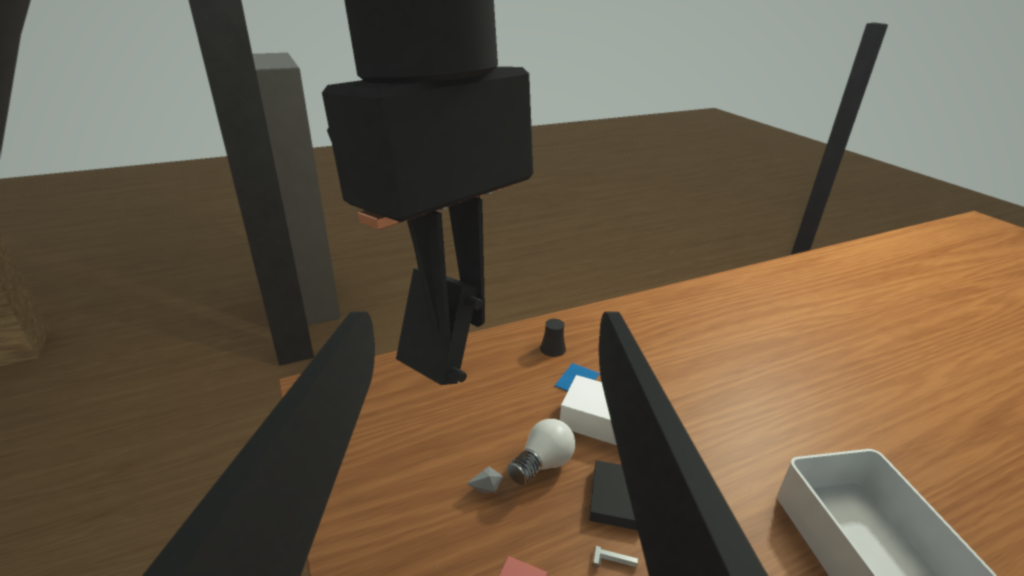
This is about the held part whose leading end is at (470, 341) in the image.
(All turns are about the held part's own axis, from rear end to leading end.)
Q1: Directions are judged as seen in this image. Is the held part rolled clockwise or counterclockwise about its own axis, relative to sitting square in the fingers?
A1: Clockwise
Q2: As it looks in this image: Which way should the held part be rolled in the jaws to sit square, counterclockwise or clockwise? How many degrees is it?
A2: 24.5° counterclockwise
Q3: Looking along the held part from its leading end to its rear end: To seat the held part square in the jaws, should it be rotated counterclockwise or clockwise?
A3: Counterclockwise
